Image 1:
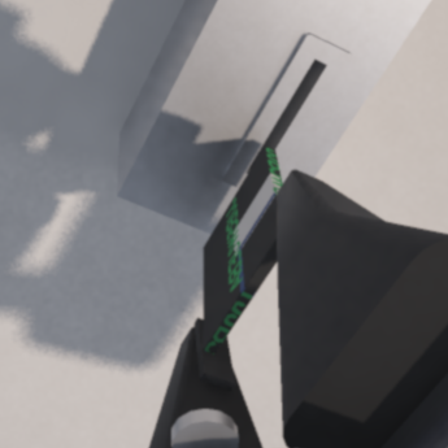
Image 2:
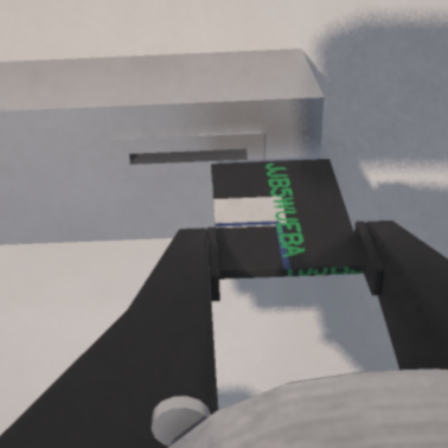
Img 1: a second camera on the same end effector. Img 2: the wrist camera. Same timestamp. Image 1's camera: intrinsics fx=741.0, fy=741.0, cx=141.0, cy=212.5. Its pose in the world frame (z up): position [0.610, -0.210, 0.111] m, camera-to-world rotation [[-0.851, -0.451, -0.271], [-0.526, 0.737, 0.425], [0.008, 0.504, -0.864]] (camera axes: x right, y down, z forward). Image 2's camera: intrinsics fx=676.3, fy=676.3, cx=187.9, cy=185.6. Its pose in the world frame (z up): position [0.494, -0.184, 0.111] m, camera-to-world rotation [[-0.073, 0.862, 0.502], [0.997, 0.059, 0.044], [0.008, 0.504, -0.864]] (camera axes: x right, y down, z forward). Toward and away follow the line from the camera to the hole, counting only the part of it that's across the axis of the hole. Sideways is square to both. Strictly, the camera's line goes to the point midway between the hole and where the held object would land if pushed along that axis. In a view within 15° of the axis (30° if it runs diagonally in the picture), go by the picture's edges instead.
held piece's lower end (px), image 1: (238, 199)
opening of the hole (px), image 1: (285, 121)
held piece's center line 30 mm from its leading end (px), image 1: (245, 289)
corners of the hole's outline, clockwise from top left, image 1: (314, 58), (327, 64), (257, 178), (245, 173)
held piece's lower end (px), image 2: (270, 164)
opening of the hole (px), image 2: (188, 156)
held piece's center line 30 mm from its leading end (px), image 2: (289, 264)
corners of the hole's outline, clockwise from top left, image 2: (129, 153), (247, 148), (247, 159), (130, 164)
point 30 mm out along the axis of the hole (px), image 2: (190, 239)
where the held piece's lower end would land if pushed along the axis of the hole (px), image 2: (268, 157)
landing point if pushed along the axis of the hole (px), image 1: (236, 191)

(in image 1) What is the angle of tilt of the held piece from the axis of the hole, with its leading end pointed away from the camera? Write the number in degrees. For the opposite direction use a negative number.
3.8

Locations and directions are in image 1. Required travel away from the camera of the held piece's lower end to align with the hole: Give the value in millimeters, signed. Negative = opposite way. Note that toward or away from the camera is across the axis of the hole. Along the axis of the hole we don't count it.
-10.7

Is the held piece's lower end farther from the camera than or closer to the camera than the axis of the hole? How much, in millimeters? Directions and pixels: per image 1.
farther, 10.7 mm

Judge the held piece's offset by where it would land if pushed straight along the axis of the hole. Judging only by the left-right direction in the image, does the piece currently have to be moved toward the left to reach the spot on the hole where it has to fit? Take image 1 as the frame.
No

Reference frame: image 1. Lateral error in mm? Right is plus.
-12.6 mm

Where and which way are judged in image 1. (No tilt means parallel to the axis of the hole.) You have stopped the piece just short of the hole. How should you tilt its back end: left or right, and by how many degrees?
Right, 3.8°

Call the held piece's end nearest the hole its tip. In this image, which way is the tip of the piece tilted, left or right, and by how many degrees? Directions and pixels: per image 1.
Right, 3.8 degrees

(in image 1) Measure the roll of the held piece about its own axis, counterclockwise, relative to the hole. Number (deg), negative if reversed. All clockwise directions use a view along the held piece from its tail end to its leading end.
0.0

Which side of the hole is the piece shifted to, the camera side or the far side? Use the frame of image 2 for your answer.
The far side, 2.6 mm.

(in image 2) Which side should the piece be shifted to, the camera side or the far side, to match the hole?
The camera side, 2.6 mm.

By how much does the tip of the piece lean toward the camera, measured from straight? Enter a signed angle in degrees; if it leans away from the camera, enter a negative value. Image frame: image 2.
5.4°

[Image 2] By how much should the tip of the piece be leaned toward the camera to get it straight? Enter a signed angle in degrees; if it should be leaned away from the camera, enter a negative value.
-5.4°
